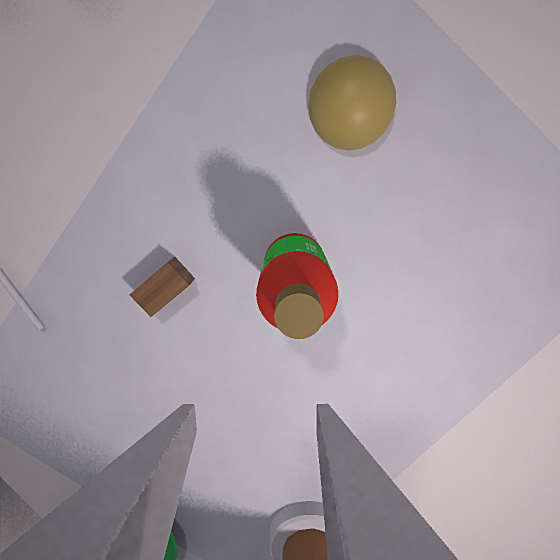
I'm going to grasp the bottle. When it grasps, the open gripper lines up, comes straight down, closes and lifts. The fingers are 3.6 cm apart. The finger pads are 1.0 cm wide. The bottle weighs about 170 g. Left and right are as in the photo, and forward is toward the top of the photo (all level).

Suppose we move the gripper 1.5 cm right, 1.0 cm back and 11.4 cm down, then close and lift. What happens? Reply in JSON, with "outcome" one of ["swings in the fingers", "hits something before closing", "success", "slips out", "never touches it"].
{"outcome": "success"}
